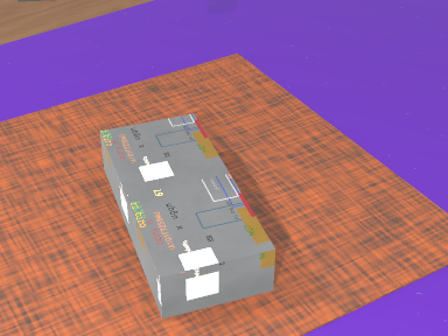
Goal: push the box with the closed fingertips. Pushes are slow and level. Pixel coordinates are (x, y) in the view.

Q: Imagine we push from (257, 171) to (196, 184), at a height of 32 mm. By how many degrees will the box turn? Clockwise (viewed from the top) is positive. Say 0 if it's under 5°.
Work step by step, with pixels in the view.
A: In the view, it goes mostly left.
The center of mass is at (179, 204). Projected to the push's height, it's at (179, 189).
The push's line passes through the center of mass.
Pushing left, through the center of mass, slides it with almost no turn.
Answer: 0
